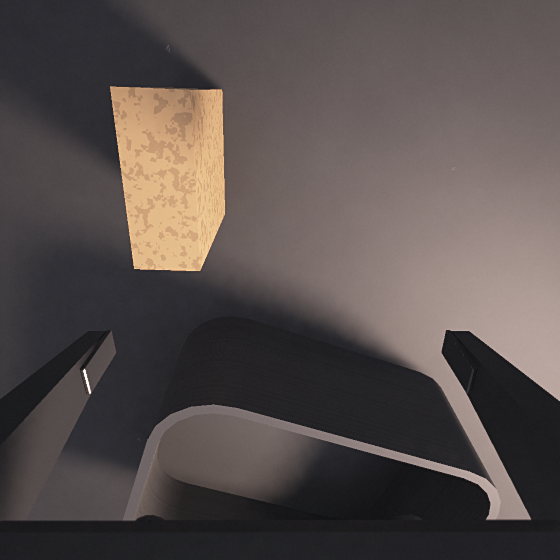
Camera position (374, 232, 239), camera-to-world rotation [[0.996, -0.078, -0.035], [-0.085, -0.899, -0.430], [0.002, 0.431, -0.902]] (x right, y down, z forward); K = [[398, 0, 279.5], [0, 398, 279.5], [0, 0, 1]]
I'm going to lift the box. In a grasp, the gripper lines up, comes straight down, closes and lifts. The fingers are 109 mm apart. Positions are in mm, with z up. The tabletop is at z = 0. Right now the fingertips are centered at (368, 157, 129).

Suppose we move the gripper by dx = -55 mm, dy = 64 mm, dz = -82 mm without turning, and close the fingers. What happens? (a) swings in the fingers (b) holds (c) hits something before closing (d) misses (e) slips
b

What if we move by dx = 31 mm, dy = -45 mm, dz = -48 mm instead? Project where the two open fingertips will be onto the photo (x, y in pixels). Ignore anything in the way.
(238, 356) and (463, 356)

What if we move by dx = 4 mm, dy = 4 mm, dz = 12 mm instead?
(110, 351) and (474, 351)

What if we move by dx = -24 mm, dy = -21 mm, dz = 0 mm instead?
(63, 395) and (369, 395)

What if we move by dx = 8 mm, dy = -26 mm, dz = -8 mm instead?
(161, 384) and (451, 384)
